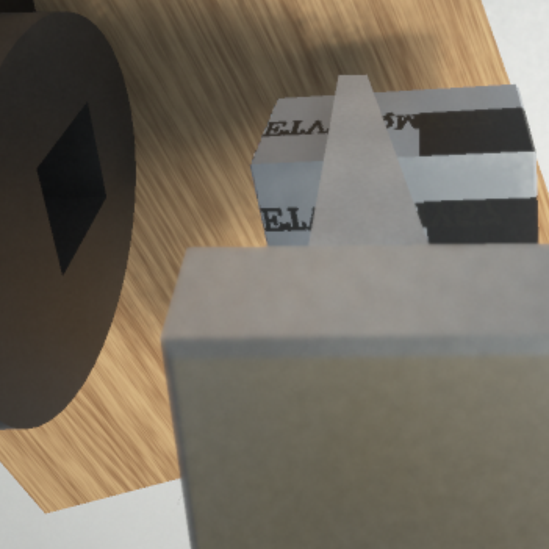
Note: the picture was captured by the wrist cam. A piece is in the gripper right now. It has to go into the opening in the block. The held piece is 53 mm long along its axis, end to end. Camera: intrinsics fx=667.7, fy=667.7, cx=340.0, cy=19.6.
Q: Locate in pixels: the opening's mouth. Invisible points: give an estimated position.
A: [75, 184]
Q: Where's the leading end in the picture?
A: [273, 180]
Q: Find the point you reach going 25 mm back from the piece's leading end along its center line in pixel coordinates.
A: [390, 175]
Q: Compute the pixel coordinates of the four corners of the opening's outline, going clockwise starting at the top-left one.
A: [87, 101], [106, 197], [62, 276], [36, 168]
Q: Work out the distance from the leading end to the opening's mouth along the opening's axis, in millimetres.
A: 43 mm
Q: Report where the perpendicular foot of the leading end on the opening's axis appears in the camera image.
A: [273, 181]
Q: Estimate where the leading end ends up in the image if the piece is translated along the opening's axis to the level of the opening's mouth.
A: [75, 183]
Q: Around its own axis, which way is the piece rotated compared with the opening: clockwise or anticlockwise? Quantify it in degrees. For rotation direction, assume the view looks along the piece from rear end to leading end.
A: 0 degrees
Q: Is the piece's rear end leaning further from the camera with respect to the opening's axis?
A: no
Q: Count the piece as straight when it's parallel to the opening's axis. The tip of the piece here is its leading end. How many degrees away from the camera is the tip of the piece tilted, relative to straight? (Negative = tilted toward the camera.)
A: 8°
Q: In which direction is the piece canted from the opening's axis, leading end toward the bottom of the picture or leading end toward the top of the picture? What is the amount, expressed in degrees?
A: down, 1 degree
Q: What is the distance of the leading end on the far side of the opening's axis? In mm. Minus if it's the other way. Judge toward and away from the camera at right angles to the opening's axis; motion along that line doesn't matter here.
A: 0
